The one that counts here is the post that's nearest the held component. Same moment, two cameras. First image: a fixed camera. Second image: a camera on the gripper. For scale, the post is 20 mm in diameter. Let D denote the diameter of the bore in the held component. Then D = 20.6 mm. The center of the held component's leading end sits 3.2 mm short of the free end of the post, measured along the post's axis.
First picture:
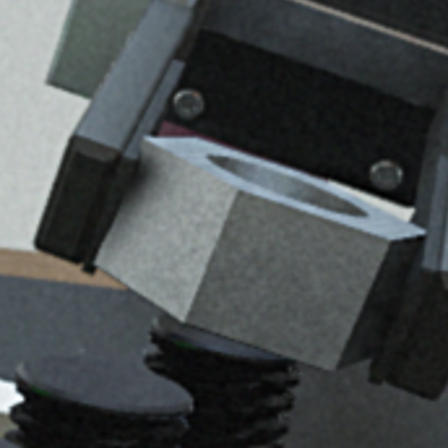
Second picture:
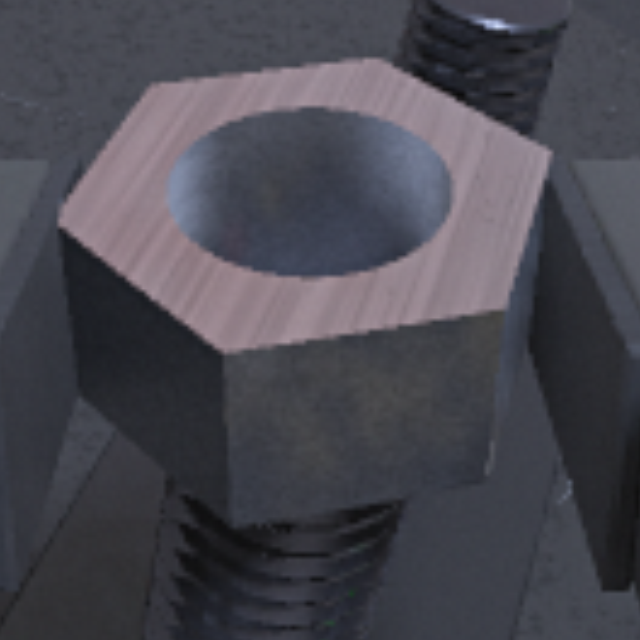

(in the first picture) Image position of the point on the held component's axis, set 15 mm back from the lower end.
(280, 200)
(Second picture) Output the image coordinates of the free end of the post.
(303, 411)
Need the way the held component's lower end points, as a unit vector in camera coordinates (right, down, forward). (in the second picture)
[0.00, 0.86, 0.51]
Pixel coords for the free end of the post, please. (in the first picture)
(229, 333)
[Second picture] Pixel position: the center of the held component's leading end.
(310, 360)
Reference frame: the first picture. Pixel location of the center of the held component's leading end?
(233, 312)
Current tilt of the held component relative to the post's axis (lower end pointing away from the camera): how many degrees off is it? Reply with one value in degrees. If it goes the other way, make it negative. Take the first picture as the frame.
0
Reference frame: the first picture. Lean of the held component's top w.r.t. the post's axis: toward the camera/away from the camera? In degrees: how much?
0°
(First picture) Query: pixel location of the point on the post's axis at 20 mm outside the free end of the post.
(262, 177)
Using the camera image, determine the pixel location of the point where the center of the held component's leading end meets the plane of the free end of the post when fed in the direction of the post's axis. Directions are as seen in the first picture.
(228, 337)
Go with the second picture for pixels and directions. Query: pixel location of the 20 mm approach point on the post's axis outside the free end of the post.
(352, 212)
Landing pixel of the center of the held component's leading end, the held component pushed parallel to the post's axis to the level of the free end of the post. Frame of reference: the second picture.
(303, 389)
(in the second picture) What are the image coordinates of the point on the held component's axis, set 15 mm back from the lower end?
(310, 208)
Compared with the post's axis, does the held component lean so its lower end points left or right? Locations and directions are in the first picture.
left
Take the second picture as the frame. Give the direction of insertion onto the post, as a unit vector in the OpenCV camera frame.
[-0.17, 0.84, 0.51]
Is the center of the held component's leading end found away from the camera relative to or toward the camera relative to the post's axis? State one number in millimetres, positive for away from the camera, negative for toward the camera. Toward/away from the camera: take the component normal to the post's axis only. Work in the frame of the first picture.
-2.5
